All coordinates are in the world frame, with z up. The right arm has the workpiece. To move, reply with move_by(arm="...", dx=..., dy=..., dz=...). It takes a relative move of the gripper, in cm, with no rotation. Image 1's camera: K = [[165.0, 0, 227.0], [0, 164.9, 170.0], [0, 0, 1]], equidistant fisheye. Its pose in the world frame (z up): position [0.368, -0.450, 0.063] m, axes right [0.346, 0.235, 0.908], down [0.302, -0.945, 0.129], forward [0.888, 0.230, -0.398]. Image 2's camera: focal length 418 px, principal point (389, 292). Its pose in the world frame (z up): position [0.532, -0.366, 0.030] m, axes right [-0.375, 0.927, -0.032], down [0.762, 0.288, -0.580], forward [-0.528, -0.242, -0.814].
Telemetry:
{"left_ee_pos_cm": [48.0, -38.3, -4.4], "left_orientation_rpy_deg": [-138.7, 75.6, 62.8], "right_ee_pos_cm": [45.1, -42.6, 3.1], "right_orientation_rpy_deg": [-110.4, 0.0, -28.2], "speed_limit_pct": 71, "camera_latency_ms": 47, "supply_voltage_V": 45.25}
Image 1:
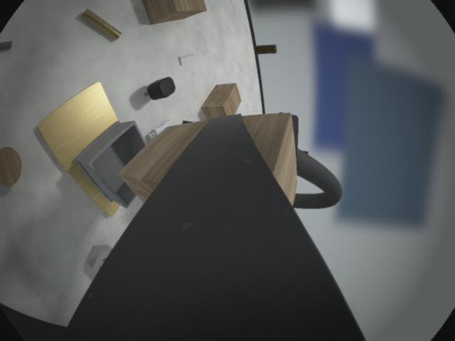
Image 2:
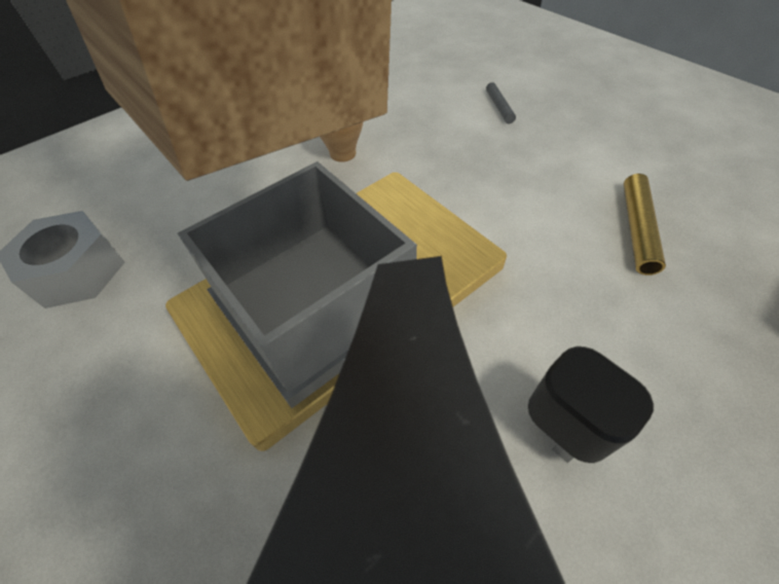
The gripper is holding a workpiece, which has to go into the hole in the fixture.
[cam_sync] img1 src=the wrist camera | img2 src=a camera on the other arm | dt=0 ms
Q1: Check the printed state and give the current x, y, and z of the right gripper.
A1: [45.1, -42.6, 3.1]
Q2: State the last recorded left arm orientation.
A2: [-138.7, 75.6, 62.8]
